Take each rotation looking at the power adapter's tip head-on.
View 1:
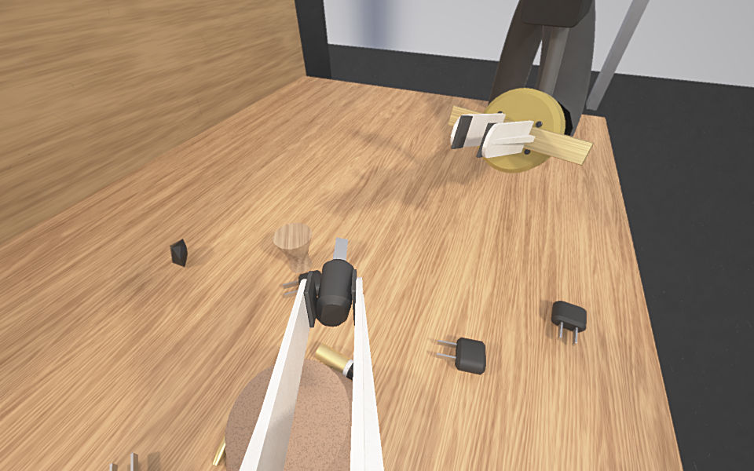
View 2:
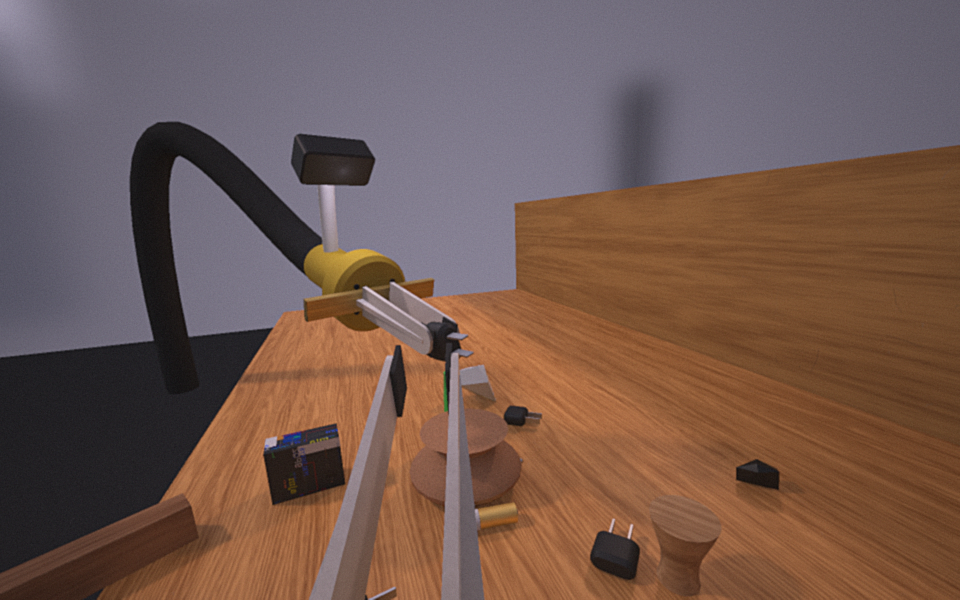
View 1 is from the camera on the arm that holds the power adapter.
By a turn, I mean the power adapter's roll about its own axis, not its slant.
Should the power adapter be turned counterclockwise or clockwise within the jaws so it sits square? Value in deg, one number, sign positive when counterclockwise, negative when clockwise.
-12
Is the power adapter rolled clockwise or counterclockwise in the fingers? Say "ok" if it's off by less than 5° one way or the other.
Counterclockwise
